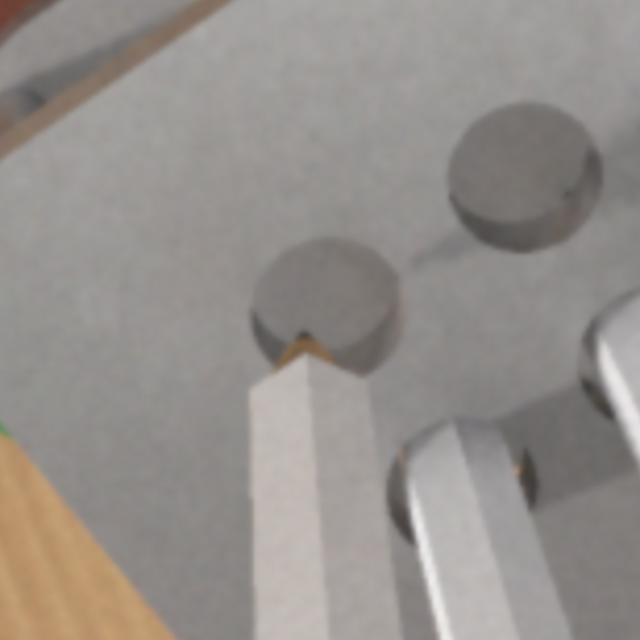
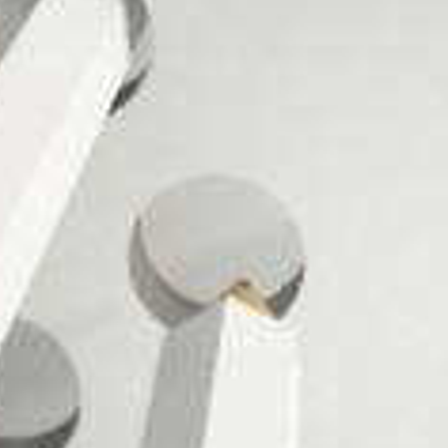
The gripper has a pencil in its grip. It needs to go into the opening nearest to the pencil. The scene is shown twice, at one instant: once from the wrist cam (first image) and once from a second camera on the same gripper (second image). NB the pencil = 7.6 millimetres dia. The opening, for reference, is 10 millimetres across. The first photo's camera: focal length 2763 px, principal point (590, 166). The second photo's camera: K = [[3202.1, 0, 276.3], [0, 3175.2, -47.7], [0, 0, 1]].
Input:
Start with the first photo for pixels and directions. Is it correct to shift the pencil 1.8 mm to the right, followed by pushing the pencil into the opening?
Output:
Yes. It's already straight, so go ahead.
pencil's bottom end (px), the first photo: (304, 336)
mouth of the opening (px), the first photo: (329, 312)
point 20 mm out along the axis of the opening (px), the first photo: (351, 425)
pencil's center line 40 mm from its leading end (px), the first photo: (326, 612)
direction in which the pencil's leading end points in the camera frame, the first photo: [-0.13, -0.27, 0.95]
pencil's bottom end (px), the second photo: (243, 286)
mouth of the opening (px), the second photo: (216, 259)
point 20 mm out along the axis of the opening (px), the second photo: (183, 378)
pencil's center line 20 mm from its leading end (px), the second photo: (225, 411)
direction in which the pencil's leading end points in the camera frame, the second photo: [0.03, -0.20, 0.98]
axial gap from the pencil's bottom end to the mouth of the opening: 4.6 mm
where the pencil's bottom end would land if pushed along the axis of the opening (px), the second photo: (249, 261)
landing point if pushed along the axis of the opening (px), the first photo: (300, 312)
